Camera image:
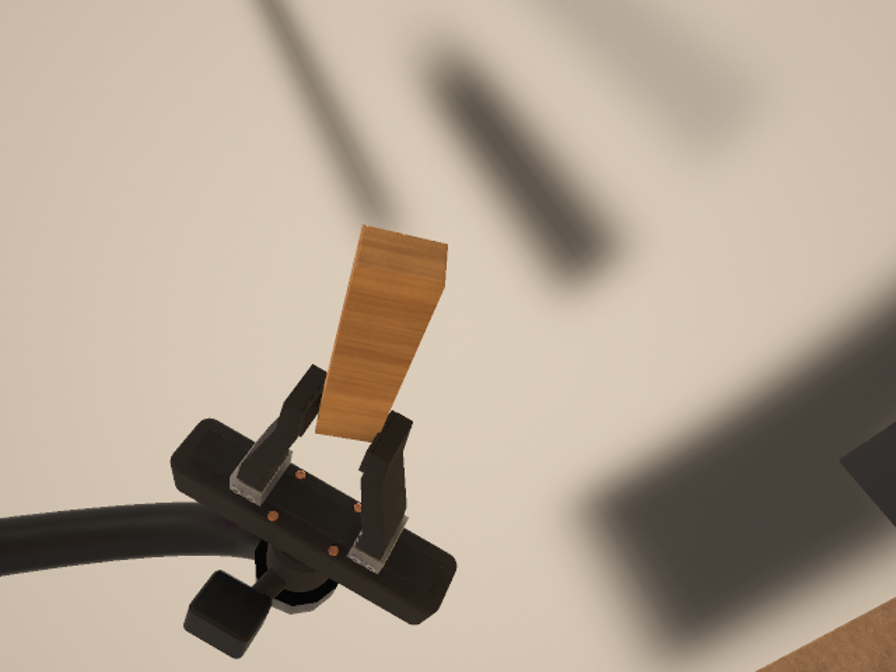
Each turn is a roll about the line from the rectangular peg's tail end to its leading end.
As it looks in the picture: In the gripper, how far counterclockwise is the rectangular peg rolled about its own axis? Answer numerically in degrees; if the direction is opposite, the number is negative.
+22
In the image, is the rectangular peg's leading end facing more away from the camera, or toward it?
Toward
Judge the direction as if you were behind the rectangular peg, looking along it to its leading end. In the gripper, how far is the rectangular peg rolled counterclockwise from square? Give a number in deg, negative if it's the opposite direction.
-22
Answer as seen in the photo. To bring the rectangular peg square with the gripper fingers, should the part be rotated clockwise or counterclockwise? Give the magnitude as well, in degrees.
22° clockwise
